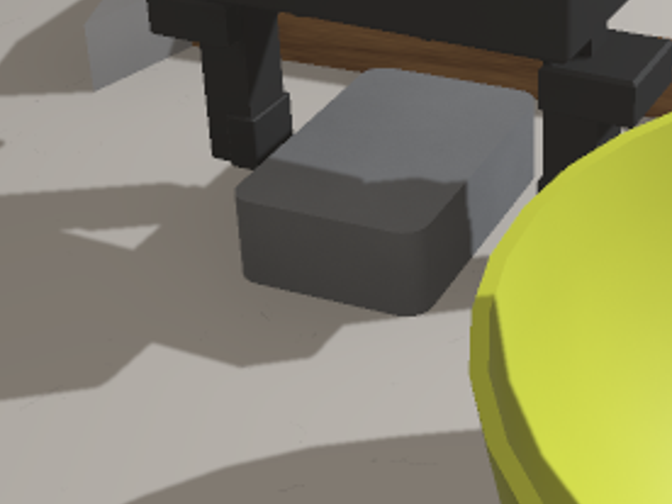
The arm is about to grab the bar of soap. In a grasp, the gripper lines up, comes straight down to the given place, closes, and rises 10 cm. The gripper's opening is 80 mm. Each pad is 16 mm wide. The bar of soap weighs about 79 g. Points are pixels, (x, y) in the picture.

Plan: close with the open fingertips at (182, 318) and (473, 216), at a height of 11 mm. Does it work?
No
